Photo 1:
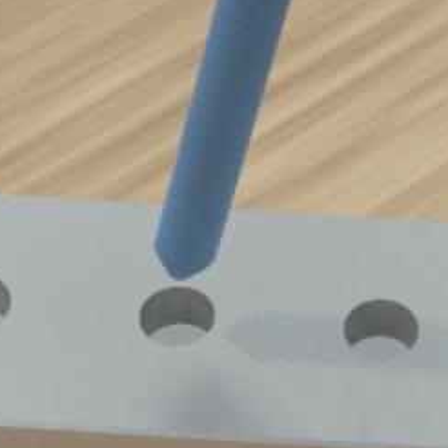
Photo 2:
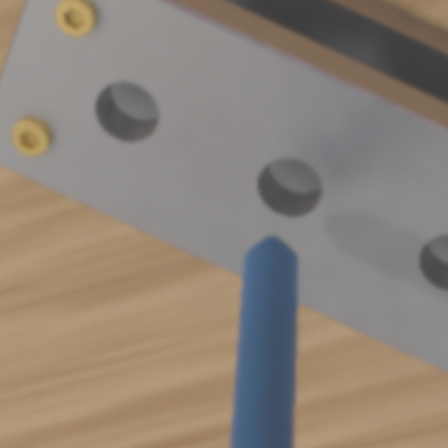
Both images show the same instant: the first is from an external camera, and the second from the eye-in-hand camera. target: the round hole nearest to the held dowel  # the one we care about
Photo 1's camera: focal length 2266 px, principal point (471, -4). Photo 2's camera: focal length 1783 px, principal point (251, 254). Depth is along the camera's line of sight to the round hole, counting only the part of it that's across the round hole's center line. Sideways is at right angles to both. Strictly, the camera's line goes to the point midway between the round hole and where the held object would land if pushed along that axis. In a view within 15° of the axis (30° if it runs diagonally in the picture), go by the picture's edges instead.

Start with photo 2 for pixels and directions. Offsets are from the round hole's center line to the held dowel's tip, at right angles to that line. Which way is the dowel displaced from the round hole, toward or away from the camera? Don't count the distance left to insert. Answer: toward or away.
away
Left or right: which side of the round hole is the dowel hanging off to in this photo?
right
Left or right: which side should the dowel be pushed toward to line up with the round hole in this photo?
left
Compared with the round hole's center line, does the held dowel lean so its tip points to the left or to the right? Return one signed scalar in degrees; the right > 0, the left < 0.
-11
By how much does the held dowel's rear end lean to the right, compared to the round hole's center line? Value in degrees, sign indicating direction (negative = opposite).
+11
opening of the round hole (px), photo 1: (177, 316)
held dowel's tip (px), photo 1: (179, 270)
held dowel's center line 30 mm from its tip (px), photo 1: (243, 37)
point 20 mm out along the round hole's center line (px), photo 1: (169, 166)
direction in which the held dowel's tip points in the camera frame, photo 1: [-0.25, 0.68, 0.69]
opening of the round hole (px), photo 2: (289, 187)
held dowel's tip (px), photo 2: (272, 244)
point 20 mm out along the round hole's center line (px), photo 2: (246, 286)
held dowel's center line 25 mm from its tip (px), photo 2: (264, 408)
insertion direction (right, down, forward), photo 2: [0.22, -0.48, 0.85]
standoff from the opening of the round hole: 8.7 mm
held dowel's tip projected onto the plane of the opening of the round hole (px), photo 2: (289, 204)
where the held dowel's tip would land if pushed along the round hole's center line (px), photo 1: (182, 332)
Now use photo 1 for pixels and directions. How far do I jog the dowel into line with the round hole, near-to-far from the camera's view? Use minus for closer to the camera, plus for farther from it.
+1.8 mm
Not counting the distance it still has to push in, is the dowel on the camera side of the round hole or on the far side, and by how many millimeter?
On the camera side, 1.8 mm.
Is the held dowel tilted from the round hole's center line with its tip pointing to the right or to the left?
left
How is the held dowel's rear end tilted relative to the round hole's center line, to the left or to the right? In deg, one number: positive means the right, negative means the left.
+11
